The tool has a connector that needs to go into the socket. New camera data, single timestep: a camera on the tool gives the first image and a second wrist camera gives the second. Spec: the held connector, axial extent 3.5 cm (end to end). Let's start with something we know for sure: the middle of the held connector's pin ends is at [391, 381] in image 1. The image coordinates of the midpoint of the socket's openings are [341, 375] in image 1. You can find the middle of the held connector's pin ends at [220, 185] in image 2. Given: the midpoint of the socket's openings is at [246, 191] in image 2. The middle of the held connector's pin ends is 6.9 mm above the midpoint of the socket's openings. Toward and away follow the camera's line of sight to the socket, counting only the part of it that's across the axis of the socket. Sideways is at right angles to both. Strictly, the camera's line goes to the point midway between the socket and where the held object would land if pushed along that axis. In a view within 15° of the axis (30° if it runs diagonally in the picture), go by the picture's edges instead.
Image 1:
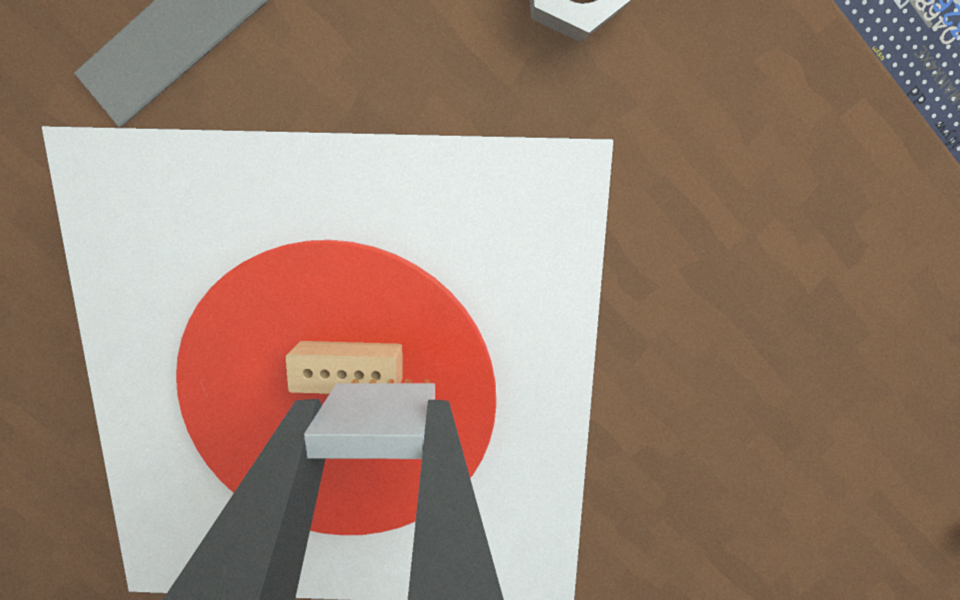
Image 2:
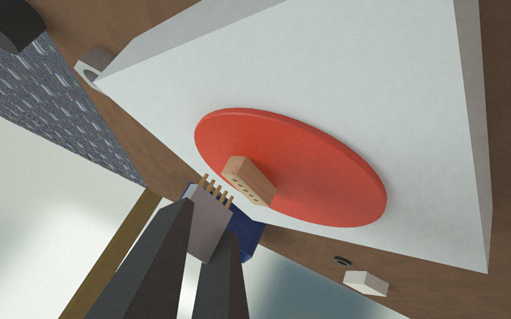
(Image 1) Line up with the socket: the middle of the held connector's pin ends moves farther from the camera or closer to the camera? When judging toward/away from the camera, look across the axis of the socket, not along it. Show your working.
Image 1: tip at [391, 381], socket at [341, 375]
Image 2: tip at [220, 185], socket at [246, 191]
Let g be the gap along the axis, d the offset away from image 1's camera, and s the offset to the right in image 1
s ≈ 13.5 mm
In image 1 it looks -5.6 mm out along the axis: 0.47 g + 0.88 d - 0.08 s = -5.6
In image 2 it looks 3.4 mm out along the axis: 0.95 g - 0.1 d - 0.3 s = 3.4
Solving: g = 6.9 mm, d = -8.8 mm
Answer: farther

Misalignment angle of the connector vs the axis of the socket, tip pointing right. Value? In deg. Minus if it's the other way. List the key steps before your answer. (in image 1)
Tip at [391, 381]
30 mm back along its center line: [368, 436]
If it were straight, that would be at [367, 436]
The difference has a component of 1.0 px right
At about 4.34 px/mm, that's 1.0 / 4.34 = 0.2 mm
Its tail end leans asin(0.2 / 30) = 0° that way
Answer: 0

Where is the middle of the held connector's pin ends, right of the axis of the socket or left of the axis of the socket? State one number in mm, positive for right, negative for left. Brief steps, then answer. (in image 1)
Tip at [391, 381], socket at [341, 375]
Gap along the axis ≈ 6.9 mm
Pushed straight in, it lands at [395, 372]
Its miss has a component of 45.7 px right
Scale that way ≈ 3.4 px/mm
Offset = 45.7 / 3.4 = 13.4 mm
Answer: 13.4
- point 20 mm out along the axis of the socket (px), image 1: [321, 406]
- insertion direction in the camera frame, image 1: [0.02, -0.27, 0.96]
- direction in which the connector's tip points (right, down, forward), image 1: [0.01, -0.27, 0.96]
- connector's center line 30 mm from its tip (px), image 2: [189, 241]
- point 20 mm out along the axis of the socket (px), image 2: [229, 224]
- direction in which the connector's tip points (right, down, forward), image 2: [0.42, -0.80, 0.43]
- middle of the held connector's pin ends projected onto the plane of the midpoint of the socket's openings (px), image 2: [226, 174]
